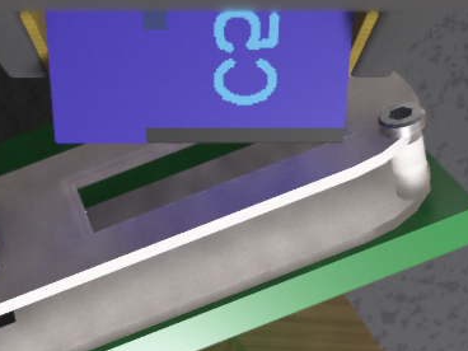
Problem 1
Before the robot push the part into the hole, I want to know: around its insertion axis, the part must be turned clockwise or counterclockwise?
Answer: Counterclockwise
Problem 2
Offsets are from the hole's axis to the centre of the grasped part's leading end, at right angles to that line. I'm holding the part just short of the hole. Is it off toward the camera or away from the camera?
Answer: It's off toward the camera.
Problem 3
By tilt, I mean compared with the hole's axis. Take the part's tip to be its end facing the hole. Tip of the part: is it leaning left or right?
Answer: Left.
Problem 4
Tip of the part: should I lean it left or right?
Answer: Right.
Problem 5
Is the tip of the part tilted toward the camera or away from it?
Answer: toward
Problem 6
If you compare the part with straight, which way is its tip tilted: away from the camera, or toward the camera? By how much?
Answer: Toward the camera, 3 degrees
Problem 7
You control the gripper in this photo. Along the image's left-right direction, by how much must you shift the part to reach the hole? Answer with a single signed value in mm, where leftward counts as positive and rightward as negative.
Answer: +0.9 mm
